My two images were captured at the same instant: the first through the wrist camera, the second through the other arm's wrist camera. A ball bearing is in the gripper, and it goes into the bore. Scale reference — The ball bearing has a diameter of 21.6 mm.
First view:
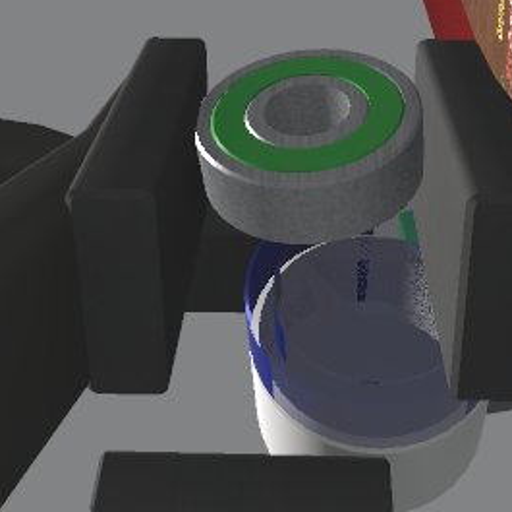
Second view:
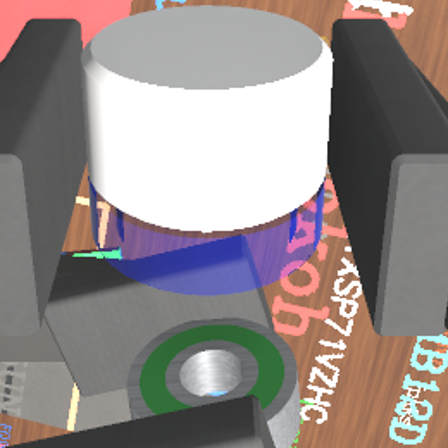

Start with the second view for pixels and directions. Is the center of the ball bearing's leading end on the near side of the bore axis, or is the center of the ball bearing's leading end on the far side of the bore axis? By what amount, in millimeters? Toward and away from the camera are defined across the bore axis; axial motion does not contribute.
6.3 mm to the near side
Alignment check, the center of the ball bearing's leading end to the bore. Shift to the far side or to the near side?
Far side
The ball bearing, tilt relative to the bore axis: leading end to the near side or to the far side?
Far side
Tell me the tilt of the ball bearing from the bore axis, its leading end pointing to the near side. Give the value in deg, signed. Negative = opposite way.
-4
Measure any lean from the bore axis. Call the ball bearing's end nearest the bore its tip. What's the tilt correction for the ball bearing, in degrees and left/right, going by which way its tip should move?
6° right
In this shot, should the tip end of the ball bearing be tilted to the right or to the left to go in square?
It should be tilted to the right.
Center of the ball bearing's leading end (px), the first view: [313, 163]
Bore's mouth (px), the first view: [373, 285]
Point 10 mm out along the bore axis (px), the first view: [375, 224]
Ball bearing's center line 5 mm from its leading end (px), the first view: [308, 122]
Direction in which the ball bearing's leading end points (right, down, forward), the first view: [0.11, 0.85, 0.52]
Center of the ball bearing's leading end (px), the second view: [211, 372]
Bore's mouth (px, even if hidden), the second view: [206, 220]
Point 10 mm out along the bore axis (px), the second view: [206, 285]
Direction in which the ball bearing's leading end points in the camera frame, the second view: [-0.10, -0.96, -0.27]
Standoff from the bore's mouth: 18.3 mm
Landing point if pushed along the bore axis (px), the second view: [212, 251]
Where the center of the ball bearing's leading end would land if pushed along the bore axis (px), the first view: [316, 280]
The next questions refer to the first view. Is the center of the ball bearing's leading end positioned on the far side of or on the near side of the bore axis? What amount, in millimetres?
0.4 mm to the far side
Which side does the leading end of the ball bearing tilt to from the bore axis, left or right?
Right
